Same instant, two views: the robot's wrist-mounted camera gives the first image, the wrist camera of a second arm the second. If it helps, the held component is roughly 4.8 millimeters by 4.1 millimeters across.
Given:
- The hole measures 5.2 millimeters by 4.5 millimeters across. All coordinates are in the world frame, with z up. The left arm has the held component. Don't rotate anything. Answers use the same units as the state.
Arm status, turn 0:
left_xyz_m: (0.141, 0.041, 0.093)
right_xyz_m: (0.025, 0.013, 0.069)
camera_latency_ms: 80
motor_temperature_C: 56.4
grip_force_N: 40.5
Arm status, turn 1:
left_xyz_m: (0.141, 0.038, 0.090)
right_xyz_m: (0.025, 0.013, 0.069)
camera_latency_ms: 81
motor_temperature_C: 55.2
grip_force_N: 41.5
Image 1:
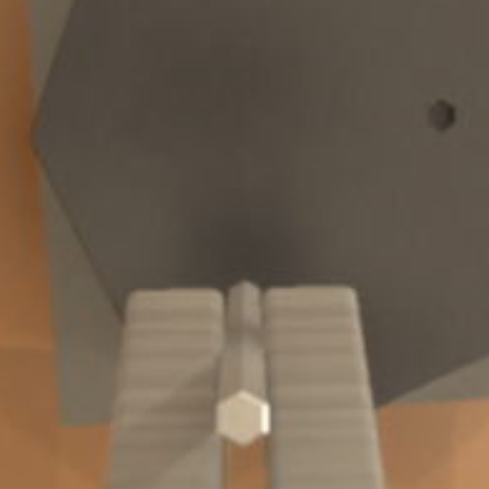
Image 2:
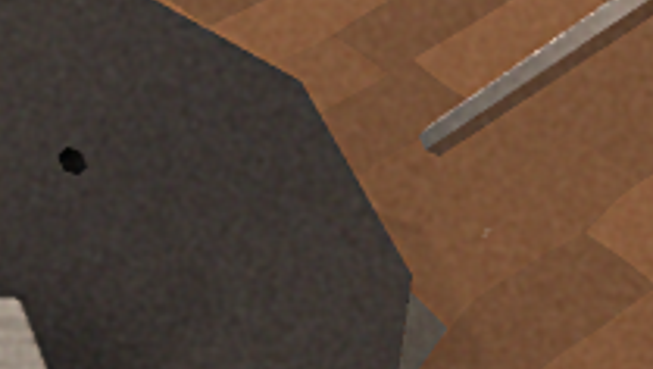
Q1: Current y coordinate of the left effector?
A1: 0.038 m
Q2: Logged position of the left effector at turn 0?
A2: (0.141, 0.041, 0.093)
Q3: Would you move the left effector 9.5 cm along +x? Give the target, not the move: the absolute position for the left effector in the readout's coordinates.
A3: (0.236, 0.038, 0.090)
